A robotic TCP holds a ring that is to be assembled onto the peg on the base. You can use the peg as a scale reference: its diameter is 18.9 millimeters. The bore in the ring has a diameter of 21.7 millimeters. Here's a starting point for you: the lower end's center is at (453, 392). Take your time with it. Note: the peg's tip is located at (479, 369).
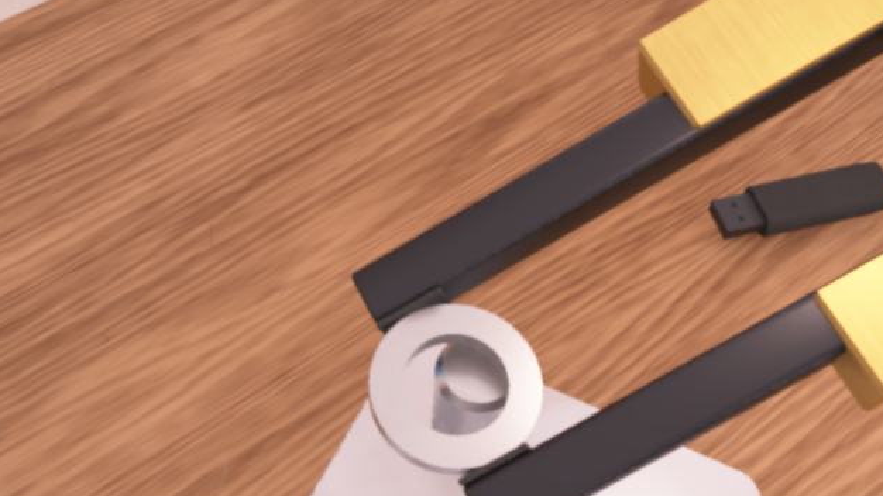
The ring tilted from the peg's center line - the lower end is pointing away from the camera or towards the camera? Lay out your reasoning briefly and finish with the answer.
Lower end at (453, 392)
10 mm back along its center line: (458, 375)
If it were straight, that would be at (455, 369)
The difference has a component of 5.3 px towards the camera
At about 4.52 px/mm, that's 5.3 / 4.52 = 1.2 mm
Its top leans asin(1.2 / 10) = 7° that way, so its lower end points away from the camera
Answer: away

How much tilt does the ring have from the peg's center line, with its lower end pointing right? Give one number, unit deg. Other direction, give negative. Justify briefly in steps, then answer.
Lower end at (453, 392)
10 mm back along its center line: (458, 375)
If it were straight, that would be at (455, 369)
The difference has a component of 4.3 px right
At about 5.09 px/mm, that's 4.3 / 5.09 = 0.8 mm
Its top leans asin(0.8 / 10) = 5° that way, so its lower end points left
Answer: -5

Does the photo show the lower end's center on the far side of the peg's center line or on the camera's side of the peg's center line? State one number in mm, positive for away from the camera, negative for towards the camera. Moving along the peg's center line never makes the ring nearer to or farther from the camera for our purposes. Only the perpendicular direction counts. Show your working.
Lower end at (453, 392), peg at (479, 369)
Gap along the axis ≈ 2.6 mm
Pushed straight on, it lands at (452, 397)
Its miss has a component of 31.5 px towards the camera
Scale that way ≈ 4.25 px/mm
Offset = 31.5 / 4.25 = 7.4 mm
Answer: -7.4

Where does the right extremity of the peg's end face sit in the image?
(515, 373)

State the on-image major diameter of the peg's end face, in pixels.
74 px

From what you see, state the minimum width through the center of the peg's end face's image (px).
65 px

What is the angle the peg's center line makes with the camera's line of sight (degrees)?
28 deg

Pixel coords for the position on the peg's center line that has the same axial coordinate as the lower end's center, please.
(480, 363)

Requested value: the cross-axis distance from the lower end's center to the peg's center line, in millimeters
8.8 mm
